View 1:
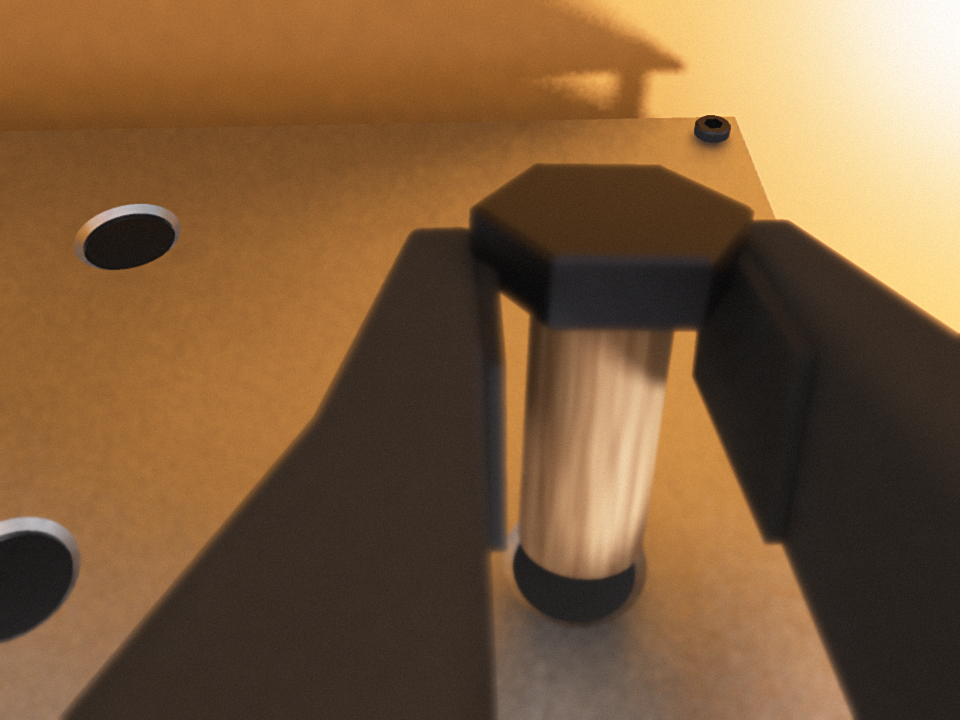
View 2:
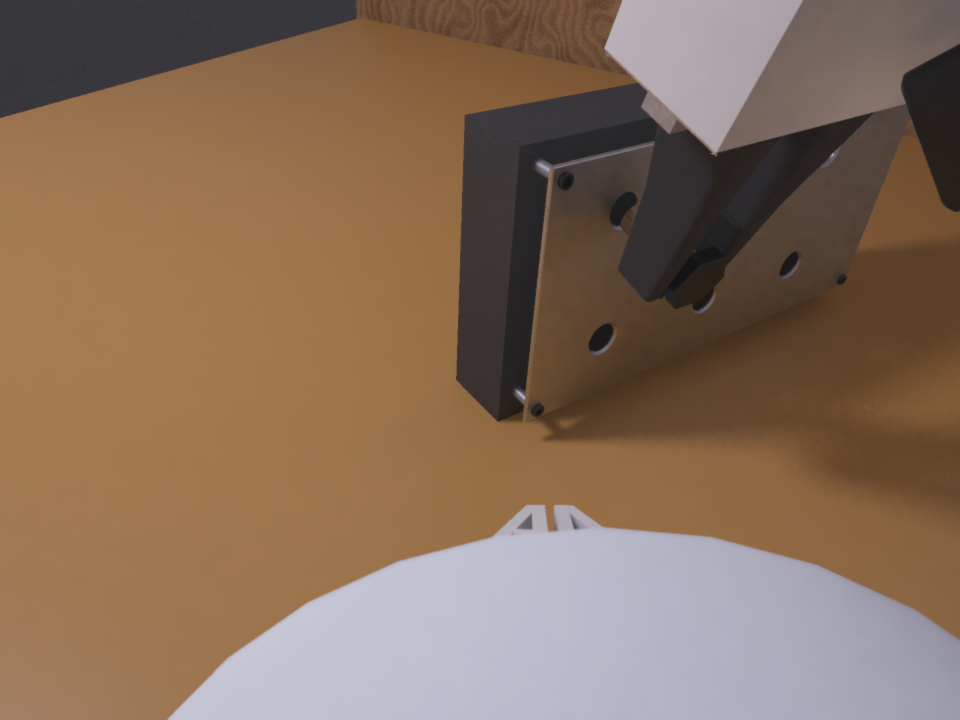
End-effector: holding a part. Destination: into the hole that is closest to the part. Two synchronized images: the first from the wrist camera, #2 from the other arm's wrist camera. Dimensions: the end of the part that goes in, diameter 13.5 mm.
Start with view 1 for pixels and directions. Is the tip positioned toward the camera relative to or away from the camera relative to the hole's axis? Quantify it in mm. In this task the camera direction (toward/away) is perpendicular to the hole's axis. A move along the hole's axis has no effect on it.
0.1 mm away

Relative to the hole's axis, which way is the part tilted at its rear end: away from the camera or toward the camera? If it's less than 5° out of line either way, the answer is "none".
away

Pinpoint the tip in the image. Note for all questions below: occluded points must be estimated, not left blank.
(580, 534)

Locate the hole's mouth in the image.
(574, 561)

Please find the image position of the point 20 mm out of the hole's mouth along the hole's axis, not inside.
(588, 452)

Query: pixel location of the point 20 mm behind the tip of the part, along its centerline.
(595, 379)

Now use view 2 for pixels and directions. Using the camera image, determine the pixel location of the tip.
(635, 216)

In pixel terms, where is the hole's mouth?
(625, 210)

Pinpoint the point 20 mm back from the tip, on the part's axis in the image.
(668, 251)

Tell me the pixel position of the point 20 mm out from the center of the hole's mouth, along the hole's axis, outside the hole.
(663, 232)

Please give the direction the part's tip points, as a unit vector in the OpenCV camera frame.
[-0.50, -0.72, 0.48]

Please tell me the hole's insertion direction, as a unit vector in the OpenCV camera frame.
[-0.56, -0.52, 0.64]

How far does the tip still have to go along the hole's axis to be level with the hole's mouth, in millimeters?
5.5 mm

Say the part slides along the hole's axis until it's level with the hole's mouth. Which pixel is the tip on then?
(625, 210)

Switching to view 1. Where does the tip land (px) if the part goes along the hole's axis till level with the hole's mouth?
(576, 561)

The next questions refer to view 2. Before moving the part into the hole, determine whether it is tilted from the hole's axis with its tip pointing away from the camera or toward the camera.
toward

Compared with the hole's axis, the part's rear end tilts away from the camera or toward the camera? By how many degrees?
7° away

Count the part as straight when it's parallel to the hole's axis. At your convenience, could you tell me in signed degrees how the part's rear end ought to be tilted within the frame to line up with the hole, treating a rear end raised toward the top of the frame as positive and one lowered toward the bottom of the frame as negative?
+14°
